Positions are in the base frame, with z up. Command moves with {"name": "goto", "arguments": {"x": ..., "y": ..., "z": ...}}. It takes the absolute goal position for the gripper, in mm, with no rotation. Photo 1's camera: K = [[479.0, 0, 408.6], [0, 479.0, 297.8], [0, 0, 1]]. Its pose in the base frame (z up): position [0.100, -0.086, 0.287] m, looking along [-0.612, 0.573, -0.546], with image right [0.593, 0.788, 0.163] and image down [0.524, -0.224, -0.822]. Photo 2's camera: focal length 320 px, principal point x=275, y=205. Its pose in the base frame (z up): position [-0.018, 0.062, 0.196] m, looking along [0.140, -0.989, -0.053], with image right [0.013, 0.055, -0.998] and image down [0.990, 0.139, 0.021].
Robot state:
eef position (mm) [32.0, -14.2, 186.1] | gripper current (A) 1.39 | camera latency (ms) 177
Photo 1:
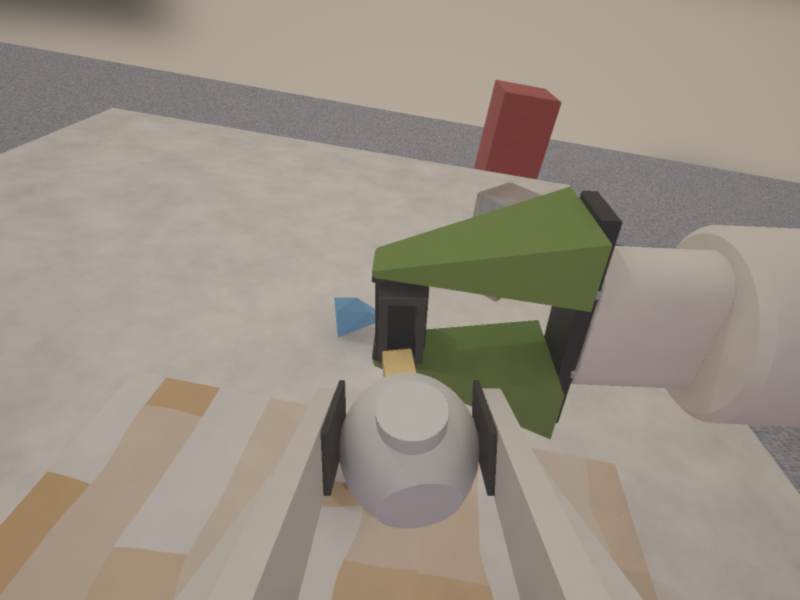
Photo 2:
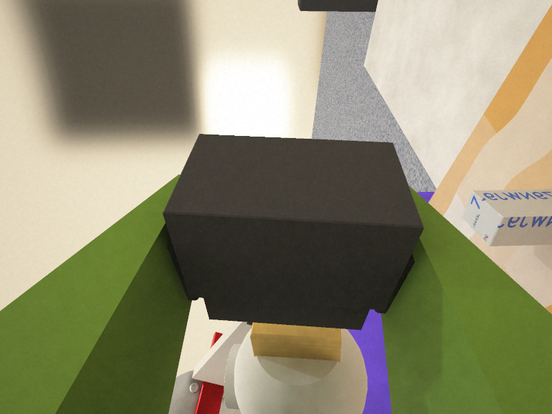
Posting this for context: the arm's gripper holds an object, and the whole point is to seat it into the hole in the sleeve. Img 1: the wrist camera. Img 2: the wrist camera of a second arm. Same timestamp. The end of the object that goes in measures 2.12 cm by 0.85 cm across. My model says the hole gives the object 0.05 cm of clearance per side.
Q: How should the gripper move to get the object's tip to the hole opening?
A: {"name": "goto", "arguments": {"x": 19.8, "y": -3.9, "z": 189.3}}
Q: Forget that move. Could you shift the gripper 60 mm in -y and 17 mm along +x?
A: {"name": "goto", "arguments": {"x": 49.0, "y": -74.2, "z": 186.1}}
